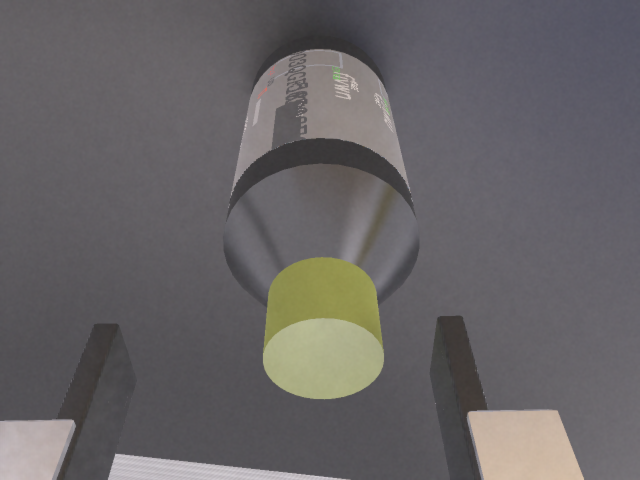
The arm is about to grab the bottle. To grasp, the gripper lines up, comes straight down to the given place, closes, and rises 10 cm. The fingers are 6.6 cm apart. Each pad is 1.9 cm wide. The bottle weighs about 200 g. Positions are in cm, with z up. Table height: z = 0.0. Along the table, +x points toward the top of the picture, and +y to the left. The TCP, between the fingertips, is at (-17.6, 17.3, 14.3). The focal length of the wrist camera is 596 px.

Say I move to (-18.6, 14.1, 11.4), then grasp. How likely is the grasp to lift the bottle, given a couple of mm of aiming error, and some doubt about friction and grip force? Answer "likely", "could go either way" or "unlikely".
unlikely

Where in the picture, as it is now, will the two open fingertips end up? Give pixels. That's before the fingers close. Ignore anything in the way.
(283, 294) and (532, 288)

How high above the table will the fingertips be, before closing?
11.4 cm

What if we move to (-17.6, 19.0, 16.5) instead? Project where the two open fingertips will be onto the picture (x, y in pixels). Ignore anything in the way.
(13, 444) and (365, 437)

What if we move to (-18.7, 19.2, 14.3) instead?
(54, 385) and (343, 379)
